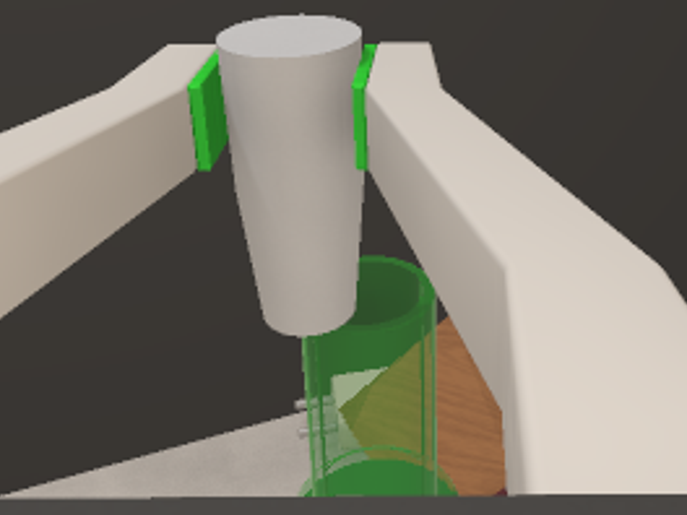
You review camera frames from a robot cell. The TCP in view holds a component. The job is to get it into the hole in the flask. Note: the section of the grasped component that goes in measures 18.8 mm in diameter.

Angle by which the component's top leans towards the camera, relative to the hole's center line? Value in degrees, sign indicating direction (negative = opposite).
0
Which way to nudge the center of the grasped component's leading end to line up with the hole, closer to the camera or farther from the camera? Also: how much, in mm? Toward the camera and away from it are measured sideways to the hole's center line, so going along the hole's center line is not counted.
15 mm farther
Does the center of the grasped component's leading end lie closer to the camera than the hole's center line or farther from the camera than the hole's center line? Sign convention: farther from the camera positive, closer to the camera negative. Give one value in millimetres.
-15
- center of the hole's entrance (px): (367, 291)
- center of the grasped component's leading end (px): (309, 308)
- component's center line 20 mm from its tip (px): (301, 194)
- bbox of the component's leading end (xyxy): [264, 282, 355, 336]
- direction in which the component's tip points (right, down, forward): [0.00, 0.94, 0.35]
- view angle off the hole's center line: 56°
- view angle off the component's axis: 56°
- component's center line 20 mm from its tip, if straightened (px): (302, 194)
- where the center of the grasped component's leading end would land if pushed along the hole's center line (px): (312, 348)
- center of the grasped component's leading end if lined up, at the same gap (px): (365, 254)
